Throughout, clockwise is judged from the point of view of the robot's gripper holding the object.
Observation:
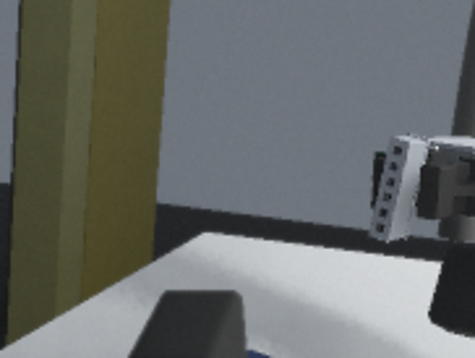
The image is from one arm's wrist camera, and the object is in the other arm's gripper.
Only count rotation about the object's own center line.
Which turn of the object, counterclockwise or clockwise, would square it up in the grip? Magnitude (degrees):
Clockwise, 8 degrees
